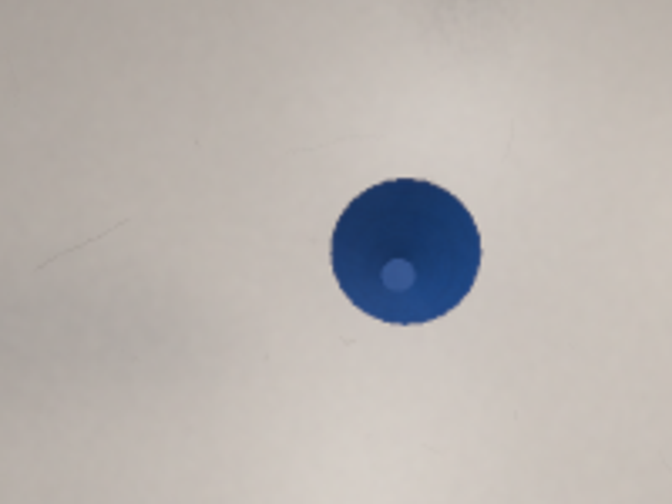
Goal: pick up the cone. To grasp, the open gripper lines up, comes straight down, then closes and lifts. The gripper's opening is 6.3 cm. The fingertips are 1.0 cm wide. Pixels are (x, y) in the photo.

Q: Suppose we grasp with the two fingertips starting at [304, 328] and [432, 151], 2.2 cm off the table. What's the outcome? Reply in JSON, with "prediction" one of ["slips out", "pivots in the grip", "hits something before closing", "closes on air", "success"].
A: {"prediction": "slips out"}
